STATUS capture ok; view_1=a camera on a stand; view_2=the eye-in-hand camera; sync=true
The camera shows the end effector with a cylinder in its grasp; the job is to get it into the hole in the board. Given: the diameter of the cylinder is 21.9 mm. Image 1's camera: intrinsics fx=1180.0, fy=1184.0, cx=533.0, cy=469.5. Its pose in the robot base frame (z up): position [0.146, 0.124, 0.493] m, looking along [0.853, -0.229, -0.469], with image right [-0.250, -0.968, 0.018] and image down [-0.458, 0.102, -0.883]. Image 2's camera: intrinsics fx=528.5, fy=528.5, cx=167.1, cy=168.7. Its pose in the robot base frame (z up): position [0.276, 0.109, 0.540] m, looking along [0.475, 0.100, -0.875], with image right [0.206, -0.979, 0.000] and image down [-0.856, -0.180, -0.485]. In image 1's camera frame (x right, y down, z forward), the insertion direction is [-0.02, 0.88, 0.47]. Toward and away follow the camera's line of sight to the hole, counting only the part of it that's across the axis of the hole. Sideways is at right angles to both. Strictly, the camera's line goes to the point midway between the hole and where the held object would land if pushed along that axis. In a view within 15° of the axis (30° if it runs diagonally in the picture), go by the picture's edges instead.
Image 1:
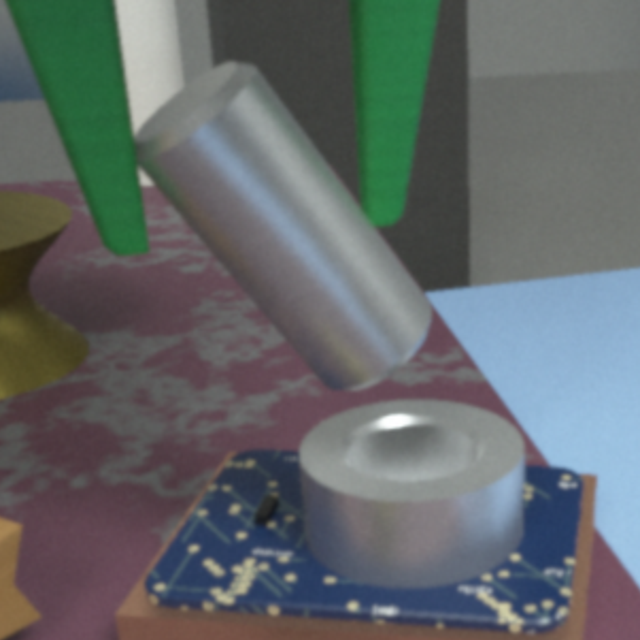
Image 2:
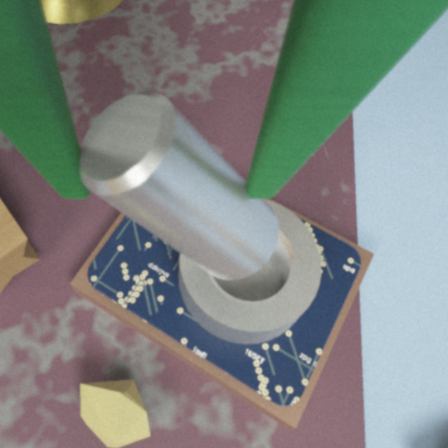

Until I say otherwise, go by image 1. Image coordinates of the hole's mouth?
[412, 446]

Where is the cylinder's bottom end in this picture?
[382, 351]

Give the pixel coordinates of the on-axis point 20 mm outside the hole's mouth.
[409, 339]

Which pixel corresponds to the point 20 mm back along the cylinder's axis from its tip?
[308, 257]

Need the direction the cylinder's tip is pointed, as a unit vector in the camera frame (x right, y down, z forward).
[0.50, 0.67, 0.55]

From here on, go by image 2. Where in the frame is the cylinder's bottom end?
[239, 239]

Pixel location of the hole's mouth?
[250, 259]

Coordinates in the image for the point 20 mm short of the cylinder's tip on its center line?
[199, 204]

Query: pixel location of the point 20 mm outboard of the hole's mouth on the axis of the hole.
[261, 232]

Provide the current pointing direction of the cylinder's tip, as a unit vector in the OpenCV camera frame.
[0.54, 0.47, 0.70]

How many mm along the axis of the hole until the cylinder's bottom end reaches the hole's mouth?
19 mm

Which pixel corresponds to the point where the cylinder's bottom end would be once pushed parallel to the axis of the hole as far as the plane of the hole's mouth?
[231, 265]

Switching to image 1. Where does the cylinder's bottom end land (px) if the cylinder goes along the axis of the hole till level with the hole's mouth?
[387, 456]

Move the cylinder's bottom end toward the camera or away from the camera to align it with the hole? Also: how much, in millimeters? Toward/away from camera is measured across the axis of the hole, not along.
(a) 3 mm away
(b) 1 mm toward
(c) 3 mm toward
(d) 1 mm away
a

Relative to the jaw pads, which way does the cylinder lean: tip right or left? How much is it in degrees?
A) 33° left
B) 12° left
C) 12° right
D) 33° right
D

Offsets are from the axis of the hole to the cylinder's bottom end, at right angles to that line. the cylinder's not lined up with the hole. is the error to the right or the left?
to the left

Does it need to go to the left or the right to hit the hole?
right

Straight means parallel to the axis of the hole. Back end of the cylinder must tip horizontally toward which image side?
Right

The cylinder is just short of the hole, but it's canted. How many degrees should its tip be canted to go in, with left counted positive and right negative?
+32°

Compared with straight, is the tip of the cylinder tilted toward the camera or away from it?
The tip is tilted 7° away from the camera.
